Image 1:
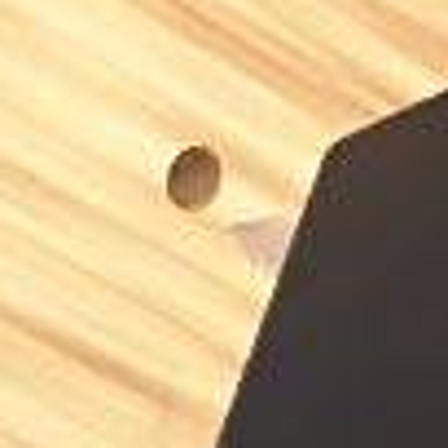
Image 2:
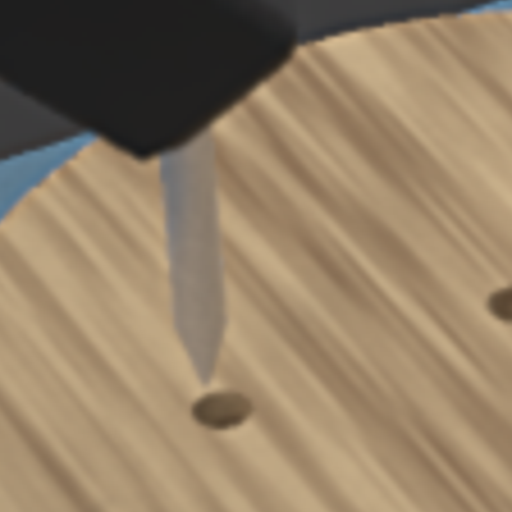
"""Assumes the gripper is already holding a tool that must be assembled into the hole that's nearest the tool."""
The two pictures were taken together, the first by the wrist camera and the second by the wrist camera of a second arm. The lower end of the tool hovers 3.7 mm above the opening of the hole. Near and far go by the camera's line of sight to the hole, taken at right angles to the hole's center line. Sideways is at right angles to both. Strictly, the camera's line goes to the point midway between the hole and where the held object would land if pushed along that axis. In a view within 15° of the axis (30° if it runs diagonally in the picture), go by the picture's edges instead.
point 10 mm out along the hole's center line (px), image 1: (289, 205)
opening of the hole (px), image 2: (222, 409)
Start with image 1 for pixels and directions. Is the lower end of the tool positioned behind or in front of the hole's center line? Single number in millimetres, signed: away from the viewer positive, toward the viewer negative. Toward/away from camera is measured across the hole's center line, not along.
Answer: +1.0
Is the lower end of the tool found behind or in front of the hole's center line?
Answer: behind
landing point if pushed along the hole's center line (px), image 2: (207, 431)
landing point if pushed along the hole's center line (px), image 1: (198, 217)
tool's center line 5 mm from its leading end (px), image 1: (276, 243)
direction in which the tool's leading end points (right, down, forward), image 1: [-0.53, 0.02, 0.84]
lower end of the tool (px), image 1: (232, 228)
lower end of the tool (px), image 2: (205, 384)
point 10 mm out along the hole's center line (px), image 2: (219, 281)
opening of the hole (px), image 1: (194, 179)
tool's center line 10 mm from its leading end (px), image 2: (195, 253)
